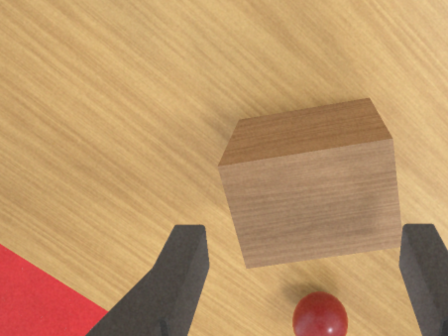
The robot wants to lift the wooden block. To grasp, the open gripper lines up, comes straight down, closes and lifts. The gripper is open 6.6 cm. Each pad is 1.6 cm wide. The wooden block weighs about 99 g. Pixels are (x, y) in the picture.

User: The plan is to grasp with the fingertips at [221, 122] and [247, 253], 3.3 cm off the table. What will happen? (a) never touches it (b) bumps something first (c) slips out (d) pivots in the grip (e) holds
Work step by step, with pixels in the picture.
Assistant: Way in: clear.
The fingers overlap it by 2.0 cm from their tips.
Width at the pads: 4.7 cm
Once gripped, the pads press on it head-on.
Weight: about 99 g
Center of mass: [312, 176], 3.1 cm horizontally from the middle of where it's gripped
The pads can hold that.
Answer: e
